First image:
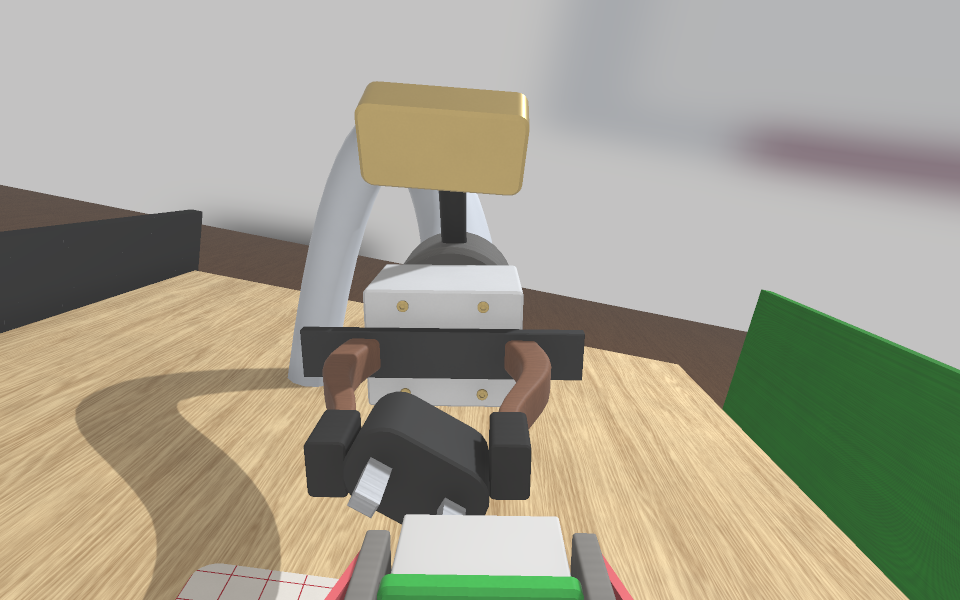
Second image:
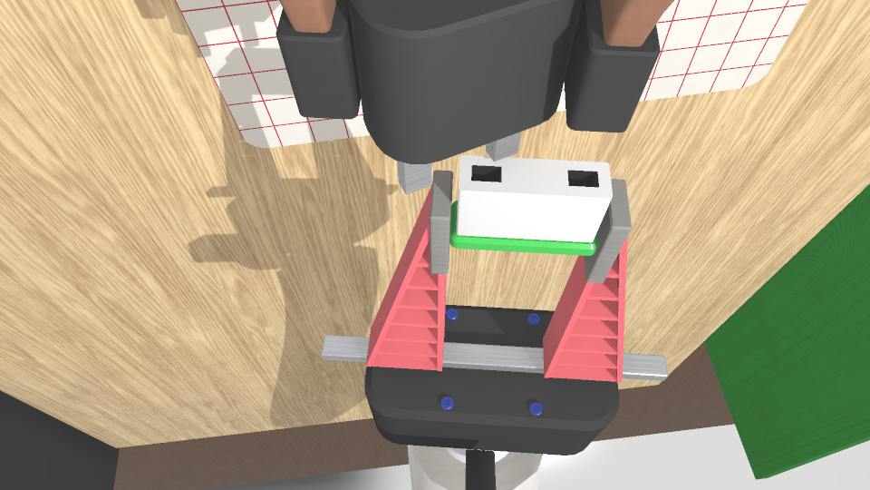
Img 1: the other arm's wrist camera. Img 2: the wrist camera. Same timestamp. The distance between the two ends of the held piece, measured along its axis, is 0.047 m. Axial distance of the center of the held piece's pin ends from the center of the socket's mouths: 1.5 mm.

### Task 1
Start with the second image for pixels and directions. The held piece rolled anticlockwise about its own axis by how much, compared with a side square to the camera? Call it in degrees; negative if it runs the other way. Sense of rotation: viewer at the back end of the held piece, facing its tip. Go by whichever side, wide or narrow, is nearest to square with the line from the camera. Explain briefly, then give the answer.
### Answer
Across its tip, its midline runs from (402, 189) to (513, 148)
Square to the camera, that would run from (397, 165) to (521, 172)
So it's rolled about 30° anticlockwise
So: 30
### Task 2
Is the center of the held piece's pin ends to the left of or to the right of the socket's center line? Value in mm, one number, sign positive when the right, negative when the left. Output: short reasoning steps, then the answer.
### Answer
Tip at (459, 168), socket at (534, 176)
Gap along the axis ≈ 1.5 mm
Pushed straight in, it lands at (458, 173)
Its miss has a component of 75.5 px to the left
Scale that way ≈ 4.39 px/mm
Offset = 75.5 / 4.39 = 17.2 mm
So: -17.2
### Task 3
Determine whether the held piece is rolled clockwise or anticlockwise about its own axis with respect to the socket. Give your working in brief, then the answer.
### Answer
Across its tip, its midline runs from (402, 189) to (513, 148)
Matched to the socket, that would run from (397, 165) to (521, 172)
So it's rolled about 30° anticlockwise
So: anticlockwise
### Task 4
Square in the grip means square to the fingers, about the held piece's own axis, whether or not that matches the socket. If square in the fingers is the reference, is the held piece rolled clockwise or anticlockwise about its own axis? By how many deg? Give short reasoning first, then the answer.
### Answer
Across its tip, its midline runs from (402, 189) to (513, 148)
Square in the fingers, that would run from (397, 165) to (521, 172)
So it's rolled about 30° anticlockwise
So: 30° anticlockwise
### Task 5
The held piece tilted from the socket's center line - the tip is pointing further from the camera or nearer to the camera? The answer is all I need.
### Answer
nearer
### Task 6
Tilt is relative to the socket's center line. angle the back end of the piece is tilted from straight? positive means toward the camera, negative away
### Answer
-3°
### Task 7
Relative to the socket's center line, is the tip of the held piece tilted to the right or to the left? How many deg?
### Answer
0°
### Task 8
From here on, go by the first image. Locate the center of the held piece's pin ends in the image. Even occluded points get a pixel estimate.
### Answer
(405, 529)
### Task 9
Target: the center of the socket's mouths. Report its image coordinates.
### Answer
(481, 535)
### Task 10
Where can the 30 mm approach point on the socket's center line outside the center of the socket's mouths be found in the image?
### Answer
(482, 464)
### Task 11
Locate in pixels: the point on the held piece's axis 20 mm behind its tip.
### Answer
(416, 484)
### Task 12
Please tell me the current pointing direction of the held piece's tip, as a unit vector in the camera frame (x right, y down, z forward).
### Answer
[-0.01, 0.17, -0.99]
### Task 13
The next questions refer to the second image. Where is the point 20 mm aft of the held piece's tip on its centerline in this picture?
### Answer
(462, 101)
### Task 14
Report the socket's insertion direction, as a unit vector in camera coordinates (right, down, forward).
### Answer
[0.00, 0.52, 0.86]
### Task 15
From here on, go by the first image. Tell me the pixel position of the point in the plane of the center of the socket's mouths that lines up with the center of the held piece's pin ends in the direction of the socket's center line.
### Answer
(404, 533)
